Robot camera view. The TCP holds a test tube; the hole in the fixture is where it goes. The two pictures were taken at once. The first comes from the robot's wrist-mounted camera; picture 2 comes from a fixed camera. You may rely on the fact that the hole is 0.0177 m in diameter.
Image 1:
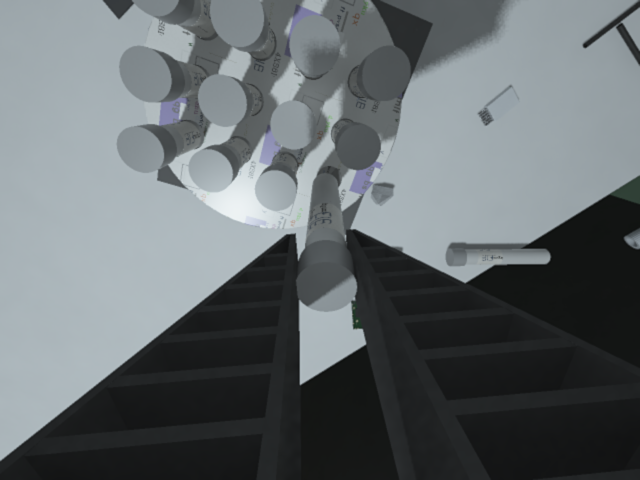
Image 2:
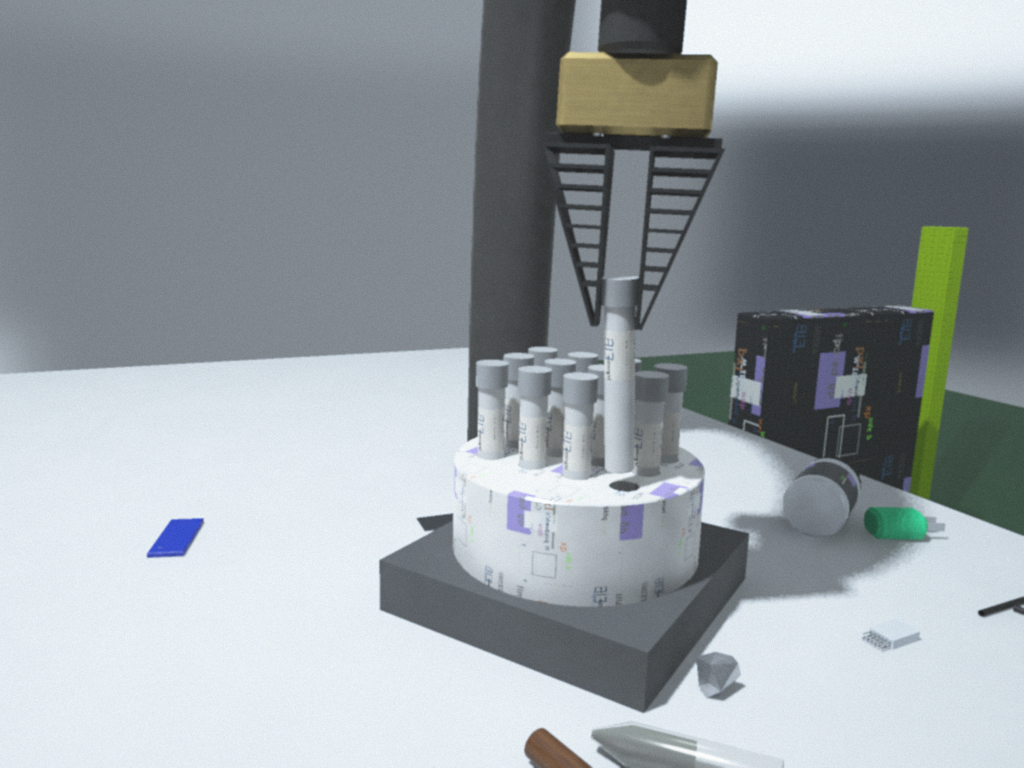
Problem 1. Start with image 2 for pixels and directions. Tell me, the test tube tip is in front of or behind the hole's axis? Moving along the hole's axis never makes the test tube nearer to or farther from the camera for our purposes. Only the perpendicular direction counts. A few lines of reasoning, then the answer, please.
Image 2: leading end at (619, 469), hole at (624, 486)
Image 1: leading end at (325, 185), hole at (328, 179)
Let g be the gap along the axis, d the offset away from image 2's camera, and s the offset to the right in image 2
s ≈ -3.2 mm
In image 2 it looks 9.4 mm out along the axis: 0.94 g + 0.34 d = 9.4
In image 1 it looks 3.2 mm out along the axis: 0.25 g - 0.96 d + 0.15 s = 3.2
Solving: g = 10.4 mm, d = -1.1 mm
Answer: In front

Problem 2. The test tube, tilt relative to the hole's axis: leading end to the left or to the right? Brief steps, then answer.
Leading end at (619, 469)
50 mm back along its center line: (619, 383)
If it were straight, that would be at (624, 382)
The difference has a component of 4.6 px to the left
At about 1.83 px/mm, that's 4.6 / 1.83 = 2.5 mm
Its rear end leans asin(2.5 / 50) = 3° that way, so its leading end points to the right
Answer: Right

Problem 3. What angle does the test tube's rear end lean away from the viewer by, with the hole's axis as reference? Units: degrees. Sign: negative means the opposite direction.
-2
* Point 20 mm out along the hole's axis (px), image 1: (330, 187)
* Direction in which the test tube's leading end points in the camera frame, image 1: [0.01, -0.47, 0.88]
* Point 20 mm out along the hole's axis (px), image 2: (626, 452)
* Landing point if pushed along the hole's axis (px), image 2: (618, 486)
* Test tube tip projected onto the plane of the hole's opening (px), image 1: (324, 181)

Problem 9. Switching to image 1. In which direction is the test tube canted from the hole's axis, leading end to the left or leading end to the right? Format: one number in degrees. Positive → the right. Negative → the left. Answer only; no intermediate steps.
+3

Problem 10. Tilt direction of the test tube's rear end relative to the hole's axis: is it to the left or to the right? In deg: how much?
Left, 3°
